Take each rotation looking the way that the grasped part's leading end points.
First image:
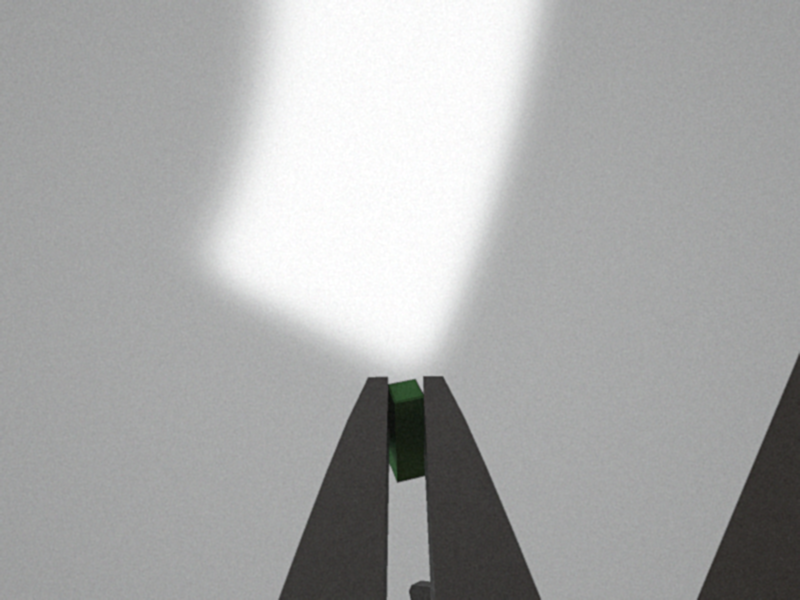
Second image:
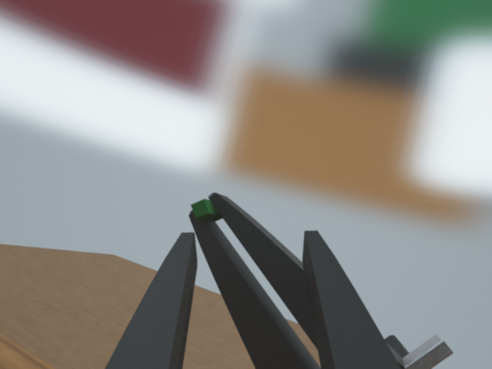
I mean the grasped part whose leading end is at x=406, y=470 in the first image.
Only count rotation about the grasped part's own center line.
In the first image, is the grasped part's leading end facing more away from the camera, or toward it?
away
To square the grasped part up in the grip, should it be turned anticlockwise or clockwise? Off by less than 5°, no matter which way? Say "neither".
clockwise
